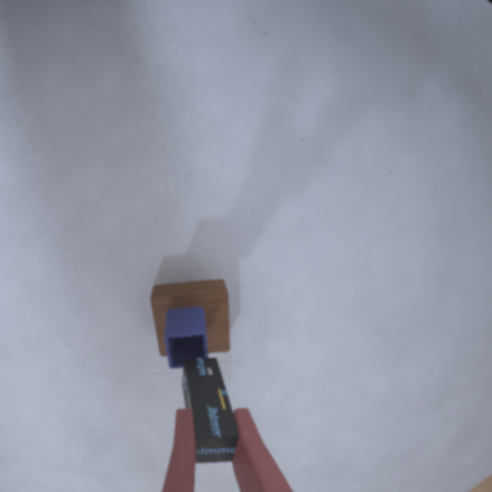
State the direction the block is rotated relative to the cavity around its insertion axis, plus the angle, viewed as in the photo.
clockwise, 8°
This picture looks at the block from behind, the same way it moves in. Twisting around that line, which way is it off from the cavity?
Clockwise.
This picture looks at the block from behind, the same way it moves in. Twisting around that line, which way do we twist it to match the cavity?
Counterclockwise.
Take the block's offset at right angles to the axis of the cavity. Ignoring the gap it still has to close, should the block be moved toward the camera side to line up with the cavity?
Yes
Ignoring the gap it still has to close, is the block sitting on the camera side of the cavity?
No
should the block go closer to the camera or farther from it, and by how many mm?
closer to the camera, 10 mm
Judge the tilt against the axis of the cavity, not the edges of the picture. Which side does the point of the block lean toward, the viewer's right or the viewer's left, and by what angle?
The viewer's left, 6°
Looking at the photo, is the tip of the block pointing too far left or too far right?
It's pointing too far left.
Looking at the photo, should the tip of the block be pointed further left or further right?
It should be pointed further right.
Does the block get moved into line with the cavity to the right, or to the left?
left
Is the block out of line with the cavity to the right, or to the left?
right
